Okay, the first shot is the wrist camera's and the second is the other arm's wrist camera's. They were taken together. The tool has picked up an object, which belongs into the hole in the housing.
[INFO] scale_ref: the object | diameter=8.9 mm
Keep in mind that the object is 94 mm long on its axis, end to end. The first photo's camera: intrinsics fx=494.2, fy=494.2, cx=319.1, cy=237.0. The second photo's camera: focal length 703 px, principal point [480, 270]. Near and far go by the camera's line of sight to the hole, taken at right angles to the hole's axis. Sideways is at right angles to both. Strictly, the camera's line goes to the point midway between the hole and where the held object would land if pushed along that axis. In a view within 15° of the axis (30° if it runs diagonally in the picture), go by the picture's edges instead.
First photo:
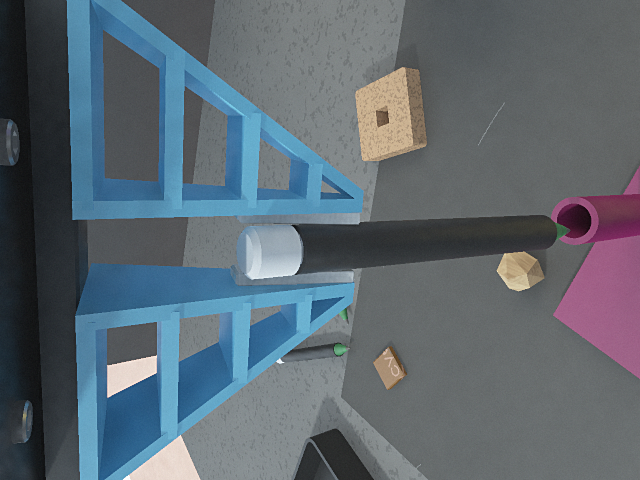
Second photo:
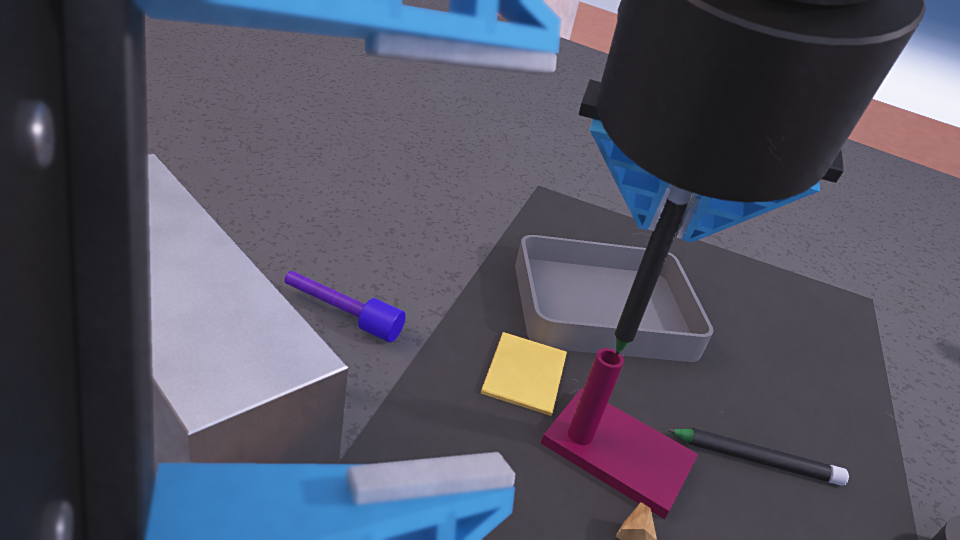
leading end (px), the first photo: [568, 230]
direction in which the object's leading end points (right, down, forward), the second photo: [-0.15, 0.78, 0.61]
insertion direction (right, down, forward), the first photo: [0.82, -0.07, 0.57]
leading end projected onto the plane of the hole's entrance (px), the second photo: [615, 358]
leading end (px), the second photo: [616, 355]
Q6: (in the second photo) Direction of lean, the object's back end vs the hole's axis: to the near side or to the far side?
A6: near side
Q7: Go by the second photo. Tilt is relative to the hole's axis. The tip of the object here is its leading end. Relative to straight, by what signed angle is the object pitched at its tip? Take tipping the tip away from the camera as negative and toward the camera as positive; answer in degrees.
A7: -3°
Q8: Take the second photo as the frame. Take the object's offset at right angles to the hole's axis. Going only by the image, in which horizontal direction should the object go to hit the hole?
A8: Leftward
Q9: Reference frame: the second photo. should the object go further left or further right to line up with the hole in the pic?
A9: further left
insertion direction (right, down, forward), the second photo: [-0.18, 0.80, 0.57]
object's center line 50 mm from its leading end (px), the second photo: [649, 269]
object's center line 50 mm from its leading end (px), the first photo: [434, 239]
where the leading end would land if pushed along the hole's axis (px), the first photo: [573, 229]
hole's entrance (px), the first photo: [573, 220]
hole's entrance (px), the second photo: [610, 357]
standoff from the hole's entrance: 0.24 cm
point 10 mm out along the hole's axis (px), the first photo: [553, 222]
